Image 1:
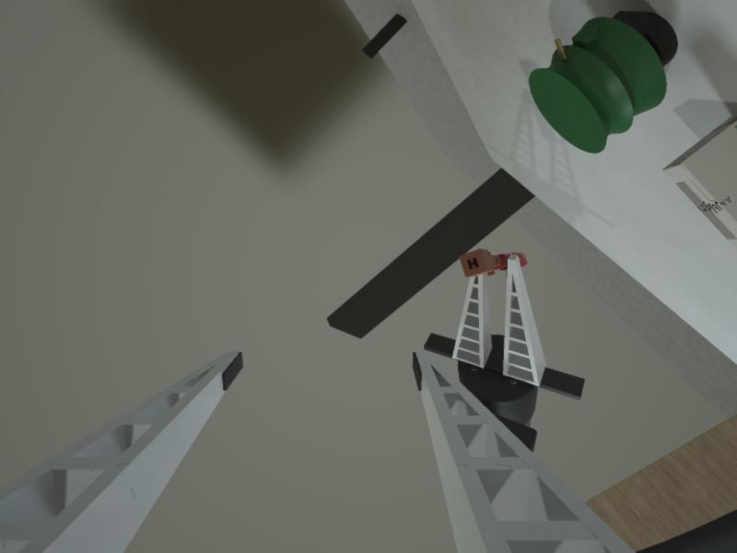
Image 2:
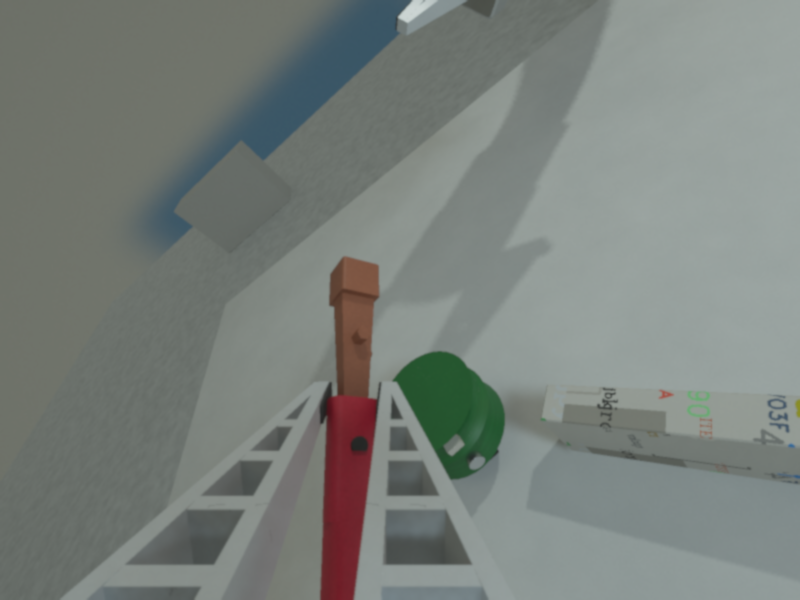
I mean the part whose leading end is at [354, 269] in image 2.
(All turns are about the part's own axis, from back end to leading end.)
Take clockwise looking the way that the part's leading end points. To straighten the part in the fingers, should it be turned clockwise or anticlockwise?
anticlockwise
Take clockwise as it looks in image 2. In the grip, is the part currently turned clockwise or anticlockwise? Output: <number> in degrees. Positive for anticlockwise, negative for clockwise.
-29
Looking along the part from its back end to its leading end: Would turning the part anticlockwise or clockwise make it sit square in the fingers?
anticlockwise
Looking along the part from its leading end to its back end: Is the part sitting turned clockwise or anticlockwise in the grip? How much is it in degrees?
anticlockwise, 29 degrees
